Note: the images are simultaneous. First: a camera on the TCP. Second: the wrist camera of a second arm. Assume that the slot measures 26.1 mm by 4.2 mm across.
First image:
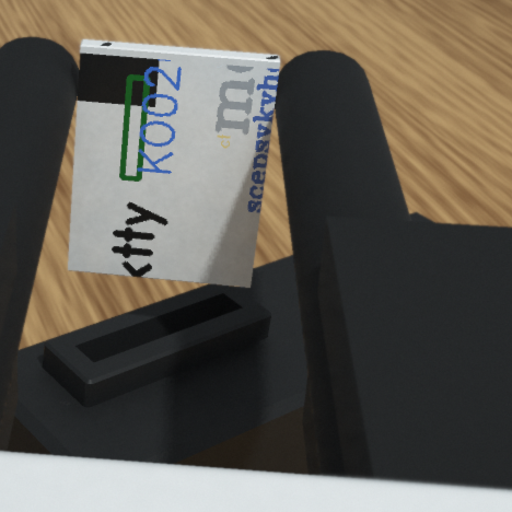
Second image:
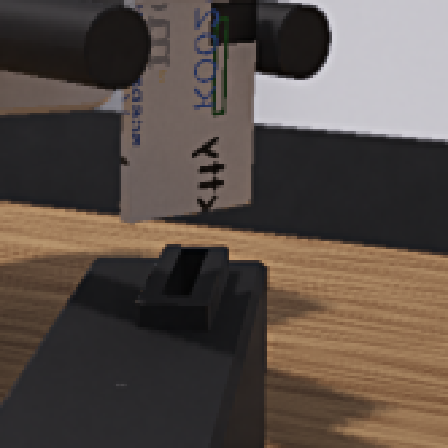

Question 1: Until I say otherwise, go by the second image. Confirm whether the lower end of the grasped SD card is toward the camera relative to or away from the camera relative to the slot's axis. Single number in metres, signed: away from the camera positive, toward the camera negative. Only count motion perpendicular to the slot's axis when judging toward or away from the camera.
0.002

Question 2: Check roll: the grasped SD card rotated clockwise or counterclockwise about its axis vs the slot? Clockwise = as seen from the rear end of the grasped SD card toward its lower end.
clockwise

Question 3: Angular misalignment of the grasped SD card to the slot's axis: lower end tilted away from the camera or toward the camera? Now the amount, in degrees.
toward, 0.8 degrees

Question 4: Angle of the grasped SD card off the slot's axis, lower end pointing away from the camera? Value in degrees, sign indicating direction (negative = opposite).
-0.8

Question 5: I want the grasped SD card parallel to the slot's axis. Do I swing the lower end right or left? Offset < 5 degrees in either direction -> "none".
none
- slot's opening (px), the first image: (161, 326)
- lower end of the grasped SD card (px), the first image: (158, 275)
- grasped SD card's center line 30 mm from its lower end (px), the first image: (178, 64)
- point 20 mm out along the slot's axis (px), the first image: (178, 197)
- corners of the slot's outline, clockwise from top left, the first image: (74, 345), (223, 292), (243, 307), (93, 362)
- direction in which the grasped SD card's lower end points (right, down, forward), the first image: [-0.05, 0.90, 0.43]
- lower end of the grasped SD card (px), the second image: (187, 212)
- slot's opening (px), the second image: (185, 271)
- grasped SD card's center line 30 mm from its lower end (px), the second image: (193, 8)
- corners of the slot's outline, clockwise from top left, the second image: (181, 249), (208, 249), (189, 296), (160, 295)
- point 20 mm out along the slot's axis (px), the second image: (185, 138)
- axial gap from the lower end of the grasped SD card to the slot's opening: 0.009 m
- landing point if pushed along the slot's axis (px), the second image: (186, 268)
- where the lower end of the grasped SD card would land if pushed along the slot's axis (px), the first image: (151, 329)
